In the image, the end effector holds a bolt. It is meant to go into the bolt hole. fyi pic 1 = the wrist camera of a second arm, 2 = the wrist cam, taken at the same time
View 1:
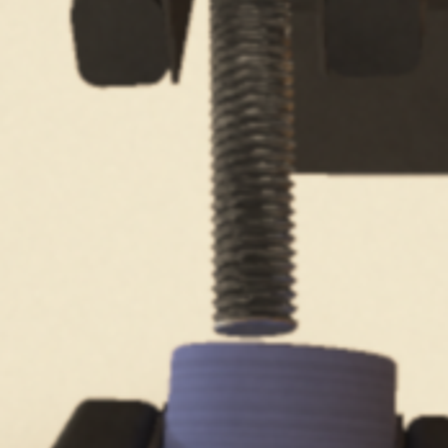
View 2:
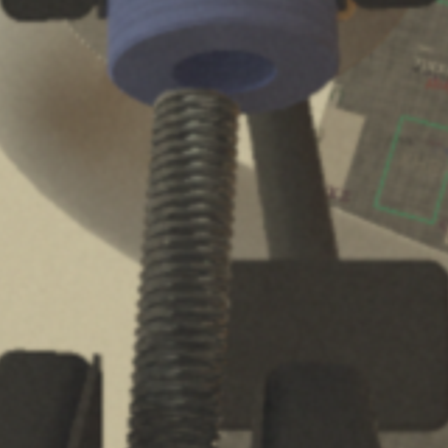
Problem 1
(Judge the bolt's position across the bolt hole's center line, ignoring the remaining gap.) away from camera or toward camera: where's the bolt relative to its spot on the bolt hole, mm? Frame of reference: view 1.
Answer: toward camera, 3.0 mm

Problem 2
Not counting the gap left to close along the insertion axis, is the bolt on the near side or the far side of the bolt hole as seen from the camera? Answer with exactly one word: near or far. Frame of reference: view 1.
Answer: near

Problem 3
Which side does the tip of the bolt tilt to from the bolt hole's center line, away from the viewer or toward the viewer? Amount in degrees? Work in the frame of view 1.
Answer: Toward, 3 degrees

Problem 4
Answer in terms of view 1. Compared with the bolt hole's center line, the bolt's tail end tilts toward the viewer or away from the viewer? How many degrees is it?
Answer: Away, 3 degrees

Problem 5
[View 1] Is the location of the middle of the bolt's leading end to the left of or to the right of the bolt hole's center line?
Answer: Left

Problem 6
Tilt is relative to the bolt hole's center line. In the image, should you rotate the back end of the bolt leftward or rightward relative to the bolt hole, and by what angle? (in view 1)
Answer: Rightward, 4°

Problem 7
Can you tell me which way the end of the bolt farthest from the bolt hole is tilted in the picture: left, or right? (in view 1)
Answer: Left
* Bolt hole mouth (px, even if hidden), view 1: [284, 354]
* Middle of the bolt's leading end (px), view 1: [255, 331]
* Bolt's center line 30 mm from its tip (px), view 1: [249, 16]
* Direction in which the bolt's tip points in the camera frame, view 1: [0.03, 0.96, -0.29]
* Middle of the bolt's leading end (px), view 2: [197, 104]
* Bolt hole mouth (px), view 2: [224, 72]
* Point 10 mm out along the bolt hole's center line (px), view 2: [227, 178]
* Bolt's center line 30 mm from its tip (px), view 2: [173, 433]
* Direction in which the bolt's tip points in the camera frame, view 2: [0.06, -0.89, 0.45]
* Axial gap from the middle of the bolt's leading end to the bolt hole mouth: 0.0016 m
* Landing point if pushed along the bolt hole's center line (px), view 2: [197, 88]
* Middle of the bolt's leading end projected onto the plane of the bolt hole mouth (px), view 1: [254, 349]

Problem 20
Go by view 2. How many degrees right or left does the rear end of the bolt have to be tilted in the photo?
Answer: 5° right.

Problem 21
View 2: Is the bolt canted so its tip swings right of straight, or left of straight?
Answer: Right
